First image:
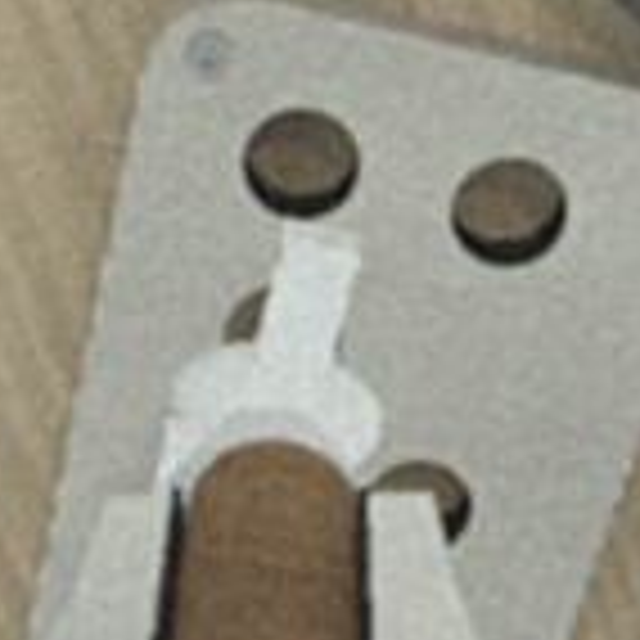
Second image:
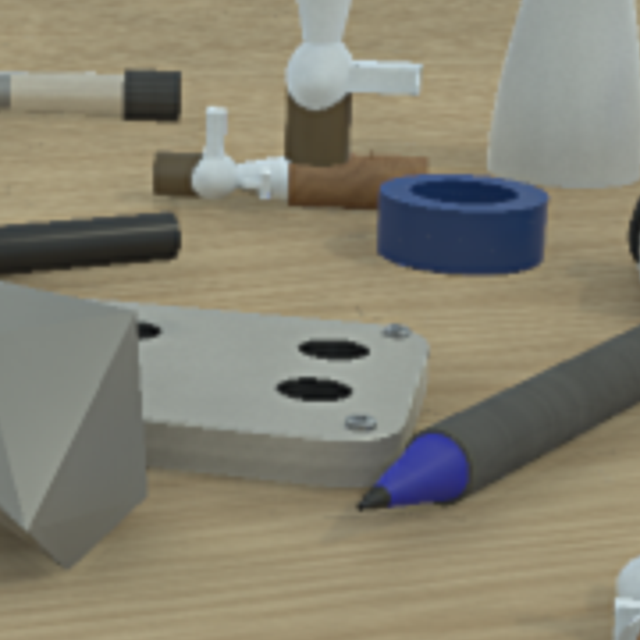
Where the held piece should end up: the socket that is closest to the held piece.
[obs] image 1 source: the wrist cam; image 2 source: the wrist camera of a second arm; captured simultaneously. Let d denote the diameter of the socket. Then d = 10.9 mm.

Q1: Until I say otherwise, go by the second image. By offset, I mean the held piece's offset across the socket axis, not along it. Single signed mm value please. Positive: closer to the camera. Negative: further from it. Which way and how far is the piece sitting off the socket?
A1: -1
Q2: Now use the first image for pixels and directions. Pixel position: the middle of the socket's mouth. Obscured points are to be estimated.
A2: (301, 165)
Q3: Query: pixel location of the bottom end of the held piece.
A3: (281, 338)
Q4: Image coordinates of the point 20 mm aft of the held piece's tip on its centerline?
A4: (275, 455)
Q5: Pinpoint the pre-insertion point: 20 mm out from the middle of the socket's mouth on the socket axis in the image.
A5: (298, 250)
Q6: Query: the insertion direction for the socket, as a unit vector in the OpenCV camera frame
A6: [0.02, -0.52, 0.86]
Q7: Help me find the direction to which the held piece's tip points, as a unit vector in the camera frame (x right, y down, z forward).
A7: [0.02, -0.52, 0.86]
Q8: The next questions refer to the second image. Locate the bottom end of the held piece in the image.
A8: (316, 160)
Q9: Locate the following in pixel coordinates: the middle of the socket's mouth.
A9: (333, 349)
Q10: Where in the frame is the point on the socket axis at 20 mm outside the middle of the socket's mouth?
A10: (340, 220)
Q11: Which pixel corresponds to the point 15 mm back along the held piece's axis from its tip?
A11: (321, 58)
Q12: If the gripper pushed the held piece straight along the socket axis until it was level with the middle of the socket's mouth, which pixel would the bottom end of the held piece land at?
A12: (307, 346)
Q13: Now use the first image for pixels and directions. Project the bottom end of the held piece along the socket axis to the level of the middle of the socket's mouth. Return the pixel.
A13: (287, 205)
